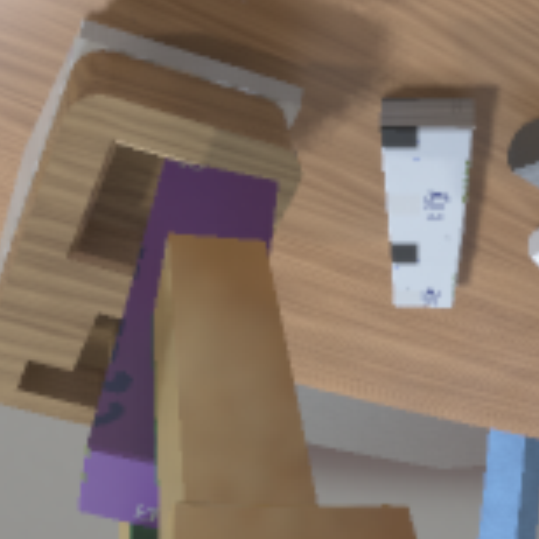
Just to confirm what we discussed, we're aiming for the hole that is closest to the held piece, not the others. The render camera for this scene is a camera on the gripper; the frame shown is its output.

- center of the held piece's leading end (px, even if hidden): [212, 208]
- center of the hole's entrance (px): [160, 221]
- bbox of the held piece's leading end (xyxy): [155, 158, 275, 253]
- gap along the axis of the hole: 8.0 mm
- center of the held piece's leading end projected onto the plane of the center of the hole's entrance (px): [209, 182]
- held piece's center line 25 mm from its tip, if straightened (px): [226, 306]
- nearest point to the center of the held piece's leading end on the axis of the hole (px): [161, 248]
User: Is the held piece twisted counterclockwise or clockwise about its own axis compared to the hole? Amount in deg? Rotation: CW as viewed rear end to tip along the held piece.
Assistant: 12° counterclockwise
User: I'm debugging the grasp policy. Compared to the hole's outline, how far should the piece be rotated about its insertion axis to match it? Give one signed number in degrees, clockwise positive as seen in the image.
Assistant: 12°
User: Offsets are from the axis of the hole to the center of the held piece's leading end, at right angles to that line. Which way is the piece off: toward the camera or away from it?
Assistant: Toward the camera, 7.4 mm.
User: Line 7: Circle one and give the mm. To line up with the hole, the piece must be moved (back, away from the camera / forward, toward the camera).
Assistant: Back, away from the camera, 7.4 mm
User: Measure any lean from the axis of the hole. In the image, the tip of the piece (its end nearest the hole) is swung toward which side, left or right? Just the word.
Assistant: right
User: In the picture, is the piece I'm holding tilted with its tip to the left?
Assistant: No
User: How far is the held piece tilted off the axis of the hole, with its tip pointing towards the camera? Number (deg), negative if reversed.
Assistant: 8
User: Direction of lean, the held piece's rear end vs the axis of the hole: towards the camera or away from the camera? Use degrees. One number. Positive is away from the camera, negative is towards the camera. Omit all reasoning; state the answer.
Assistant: 8
